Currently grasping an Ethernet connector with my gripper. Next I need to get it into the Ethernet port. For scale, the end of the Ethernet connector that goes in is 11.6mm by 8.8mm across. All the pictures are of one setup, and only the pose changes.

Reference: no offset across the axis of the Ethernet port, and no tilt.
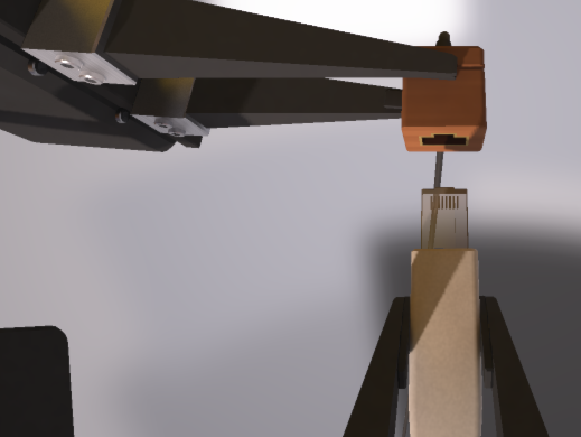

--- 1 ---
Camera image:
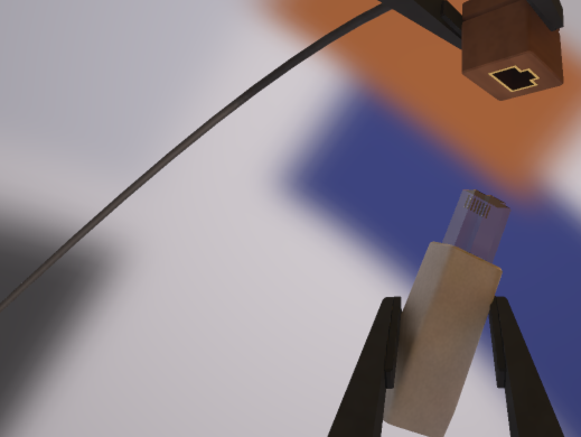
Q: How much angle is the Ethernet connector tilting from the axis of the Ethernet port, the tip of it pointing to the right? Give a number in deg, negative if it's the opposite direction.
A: +20.6
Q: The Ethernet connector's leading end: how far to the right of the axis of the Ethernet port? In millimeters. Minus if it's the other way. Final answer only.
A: -8

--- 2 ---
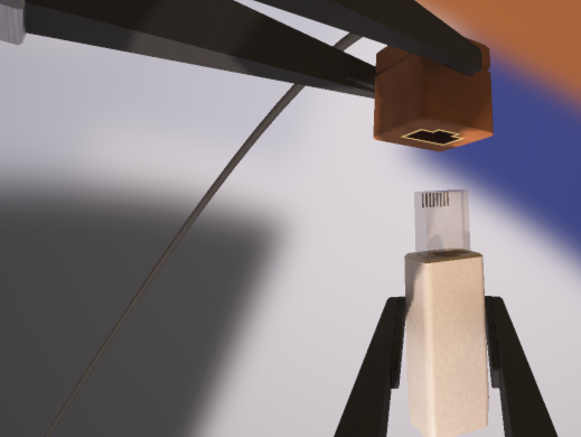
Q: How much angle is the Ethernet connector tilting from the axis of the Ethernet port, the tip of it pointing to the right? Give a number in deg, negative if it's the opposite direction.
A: -1.4
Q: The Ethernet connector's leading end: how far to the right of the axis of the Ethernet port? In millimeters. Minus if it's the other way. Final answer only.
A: +2
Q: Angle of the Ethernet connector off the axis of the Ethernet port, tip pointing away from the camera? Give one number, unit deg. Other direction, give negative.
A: -11.3

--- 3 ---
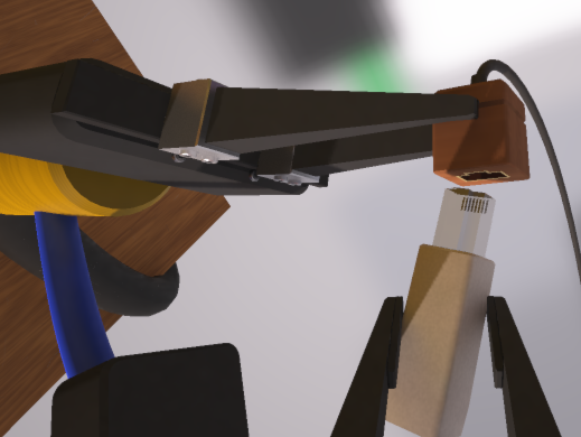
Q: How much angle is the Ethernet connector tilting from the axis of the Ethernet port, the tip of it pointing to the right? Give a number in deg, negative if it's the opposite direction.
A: +13.8
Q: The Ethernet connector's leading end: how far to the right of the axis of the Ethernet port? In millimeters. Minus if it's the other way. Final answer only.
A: -3

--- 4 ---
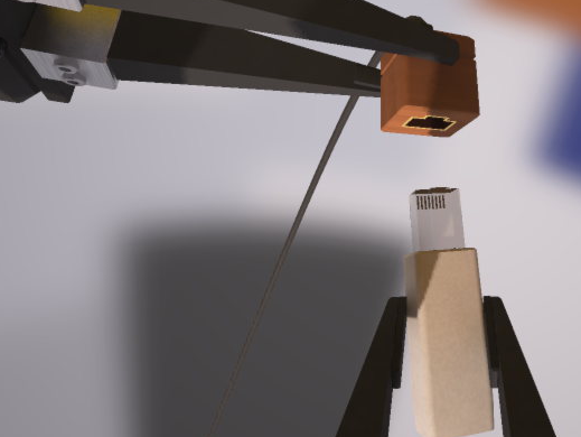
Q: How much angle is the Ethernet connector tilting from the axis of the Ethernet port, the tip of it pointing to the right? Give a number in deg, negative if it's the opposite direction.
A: -2.8
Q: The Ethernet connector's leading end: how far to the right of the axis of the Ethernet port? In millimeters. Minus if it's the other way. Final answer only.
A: +1
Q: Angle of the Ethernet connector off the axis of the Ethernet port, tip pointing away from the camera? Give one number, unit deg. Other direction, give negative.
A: -1.2

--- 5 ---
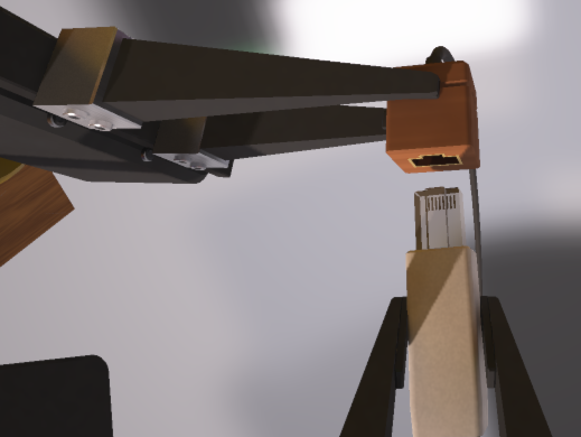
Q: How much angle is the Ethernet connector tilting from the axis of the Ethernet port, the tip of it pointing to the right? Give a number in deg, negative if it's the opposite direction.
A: -1.9
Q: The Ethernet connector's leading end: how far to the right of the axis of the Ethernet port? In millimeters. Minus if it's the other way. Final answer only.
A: +1
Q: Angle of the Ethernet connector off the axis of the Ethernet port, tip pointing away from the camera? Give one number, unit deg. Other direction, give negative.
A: +0.8

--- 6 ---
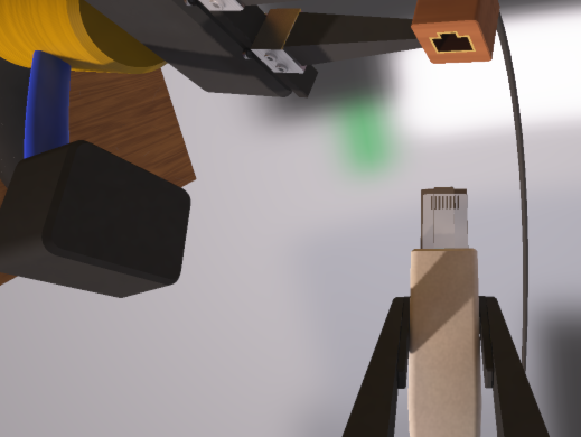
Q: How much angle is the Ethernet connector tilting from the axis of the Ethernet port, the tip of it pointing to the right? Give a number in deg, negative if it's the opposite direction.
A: -10.2
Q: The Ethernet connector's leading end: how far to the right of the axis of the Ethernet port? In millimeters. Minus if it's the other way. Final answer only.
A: +5
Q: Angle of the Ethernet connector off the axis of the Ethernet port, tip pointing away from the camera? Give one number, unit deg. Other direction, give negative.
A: -6.0

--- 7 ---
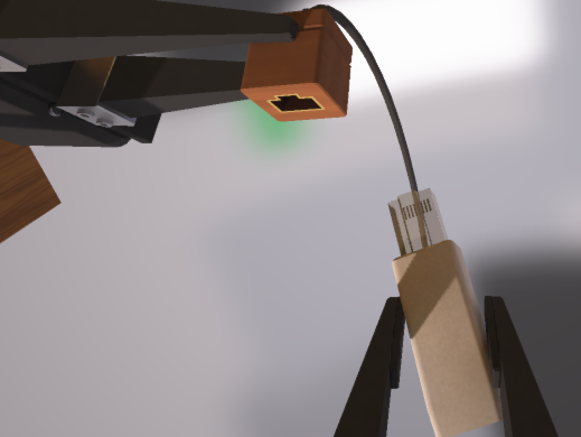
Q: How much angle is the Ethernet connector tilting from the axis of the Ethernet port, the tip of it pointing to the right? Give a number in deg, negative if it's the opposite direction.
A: -15.6
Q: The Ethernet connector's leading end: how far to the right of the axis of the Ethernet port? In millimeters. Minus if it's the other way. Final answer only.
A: +32
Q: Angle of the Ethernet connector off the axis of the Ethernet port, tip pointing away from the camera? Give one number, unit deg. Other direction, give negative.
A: +7.8
